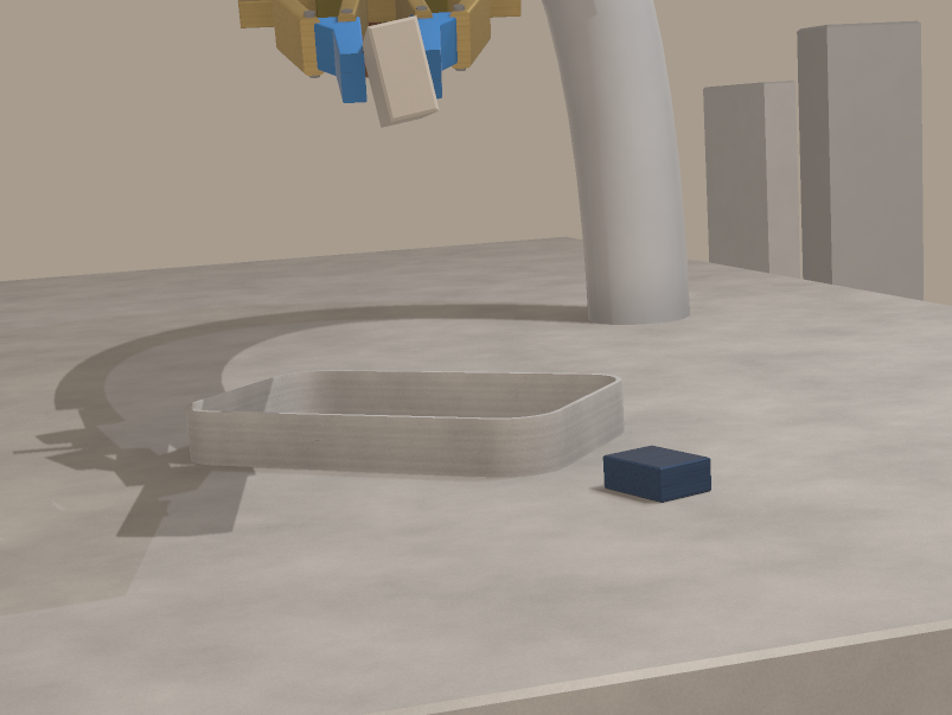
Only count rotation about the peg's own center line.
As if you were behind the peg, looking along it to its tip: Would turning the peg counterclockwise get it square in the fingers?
yes
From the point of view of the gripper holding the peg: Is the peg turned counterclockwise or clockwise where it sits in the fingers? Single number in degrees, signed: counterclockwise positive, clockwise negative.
-10.2
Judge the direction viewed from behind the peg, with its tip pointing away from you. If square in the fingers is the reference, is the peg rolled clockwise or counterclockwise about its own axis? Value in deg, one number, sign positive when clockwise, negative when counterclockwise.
10.2
